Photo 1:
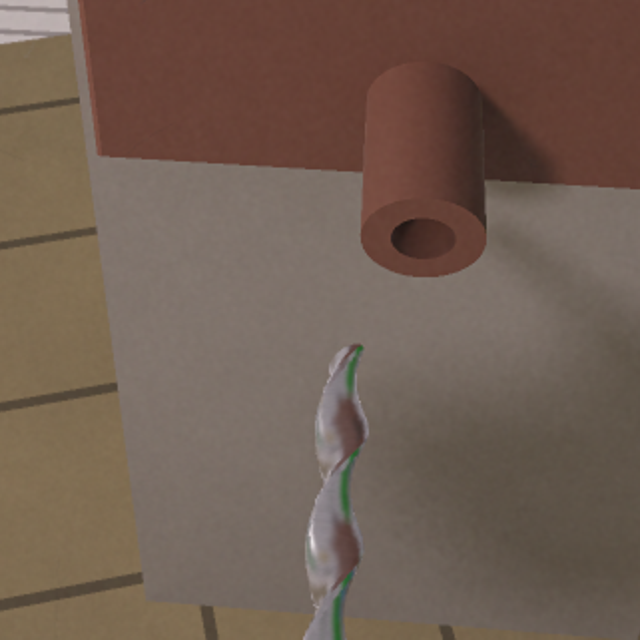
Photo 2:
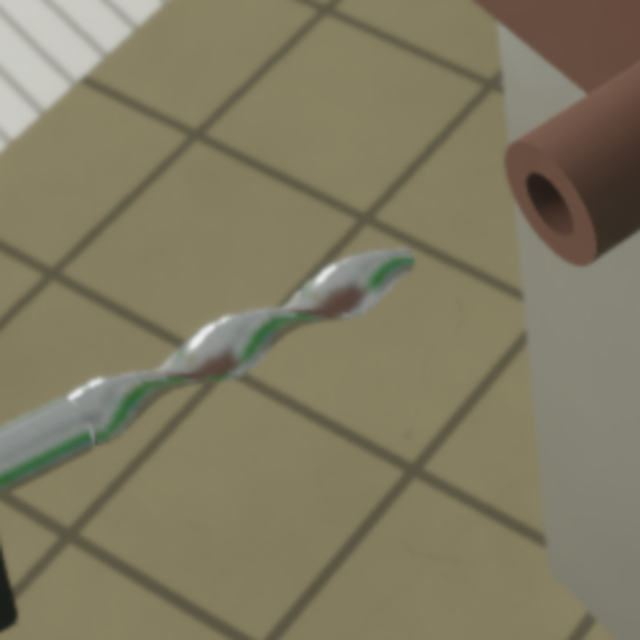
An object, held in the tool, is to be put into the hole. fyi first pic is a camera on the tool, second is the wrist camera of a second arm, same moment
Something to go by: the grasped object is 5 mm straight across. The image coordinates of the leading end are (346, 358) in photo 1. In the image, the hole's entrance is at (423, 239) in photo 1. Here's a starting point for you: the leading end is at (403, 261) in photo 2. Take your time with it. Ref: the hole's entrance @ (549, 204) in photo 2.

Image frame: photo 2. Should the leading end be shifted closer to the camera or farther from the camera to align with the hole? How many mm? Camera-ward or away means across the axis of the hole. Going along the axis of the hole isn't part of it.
closer, 8.0 mm

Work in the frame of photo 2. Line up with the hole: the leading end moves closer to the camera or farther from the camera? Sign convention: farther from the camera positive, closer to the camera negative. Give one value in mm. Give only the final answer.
-8.0

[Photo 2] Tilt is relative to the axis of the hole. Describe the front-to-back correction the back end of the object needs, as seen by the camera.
Leaning away from the camera

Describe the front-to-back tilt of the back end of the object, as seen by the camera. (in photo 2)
Leaning toward the camera

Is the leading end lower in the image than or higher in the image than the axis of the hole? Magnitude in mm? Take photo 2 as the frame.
higher, 2.8 mm

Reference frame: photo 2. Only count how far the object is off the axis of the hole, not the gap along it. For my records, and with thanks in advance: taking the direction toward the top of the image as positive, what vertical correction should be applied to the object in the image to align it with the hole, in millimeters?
-2.8 mm

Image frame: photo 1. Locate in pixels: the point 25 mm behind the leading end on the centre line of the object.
(332, 585)

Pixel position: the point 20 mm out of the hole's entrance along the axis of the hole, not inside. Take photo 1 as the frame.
(422, 414)

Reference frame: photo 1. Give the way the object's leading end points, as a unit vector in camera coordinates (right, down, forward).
[0.09, -0.57, 0.82]

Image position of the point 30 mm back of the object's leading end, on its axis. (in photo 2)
(107, 408)

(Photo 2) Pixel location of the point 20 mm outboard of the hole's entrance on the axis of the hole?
(366, 324)

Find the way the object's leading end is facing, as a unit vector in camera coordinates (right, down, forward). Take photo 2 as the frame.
[0.76, -0.45, 0.46]

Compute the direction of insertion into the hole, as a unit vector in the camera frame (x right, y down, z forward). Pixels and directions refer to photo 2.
[0.76, -0.55, 0.35]

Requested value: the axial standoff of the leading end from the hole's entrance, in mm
11.5 mm

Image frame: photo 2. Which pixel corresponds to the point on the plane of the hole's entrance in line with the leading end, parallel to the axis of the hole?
(503, 197)

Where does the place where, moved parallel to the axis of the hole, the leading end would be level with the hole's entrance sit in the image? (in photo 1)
(351, 263)
